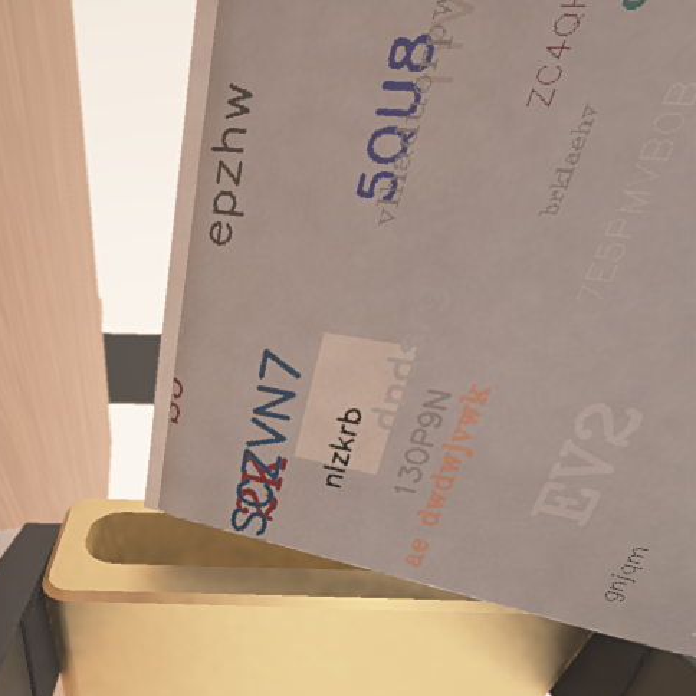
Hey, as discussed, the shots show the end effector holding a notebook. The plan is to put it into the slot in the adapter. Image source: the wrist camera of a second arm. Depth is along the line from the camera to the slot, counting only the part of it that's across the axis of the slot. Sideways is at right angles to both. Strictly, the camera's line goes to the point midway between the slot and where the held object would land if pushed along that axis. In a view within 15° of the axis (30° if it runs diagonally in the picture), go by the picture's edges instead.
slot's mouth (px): (315, 541)
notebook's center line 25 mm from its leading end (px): (449, 404)
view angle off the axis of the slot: 52.6°
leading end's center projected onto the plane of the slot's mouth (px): (386, 577)
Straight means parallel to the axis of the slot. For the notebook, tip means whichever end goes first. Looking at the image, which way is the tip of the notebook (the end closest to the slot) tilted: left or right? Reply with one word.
left
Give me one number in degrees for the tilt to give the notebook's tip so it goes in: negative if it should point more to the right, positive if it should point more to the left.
-1.5°
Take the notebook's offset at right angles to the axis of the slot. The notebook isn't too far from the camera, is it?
No, it isn't.
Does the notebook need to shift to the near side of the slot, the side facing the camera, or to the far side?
far
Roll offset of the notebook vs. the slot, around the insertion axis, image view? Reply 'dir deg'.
cw 18.9
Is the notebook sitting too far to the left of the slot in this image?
No
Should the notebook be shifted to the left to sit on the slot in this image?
Yes
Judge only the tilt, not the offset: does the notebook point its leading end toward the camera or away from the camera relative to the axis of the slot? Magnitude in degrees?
toward, 11.7°
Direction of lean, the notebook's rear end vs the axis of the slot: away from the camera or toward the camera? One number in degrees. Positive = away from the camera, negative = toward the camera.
11.7
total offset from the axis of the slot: 13.5 mm
